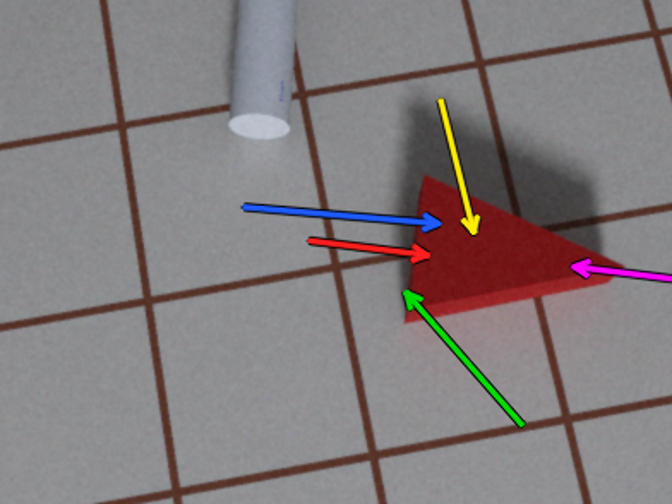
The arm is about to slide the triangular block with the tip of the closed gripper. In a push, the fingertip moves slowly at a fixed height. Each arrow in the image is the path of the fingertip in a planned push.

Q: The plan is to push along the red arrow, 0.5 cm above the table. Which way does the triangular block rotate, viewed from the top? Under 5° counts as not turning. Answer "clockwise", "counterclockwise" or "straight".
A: straight
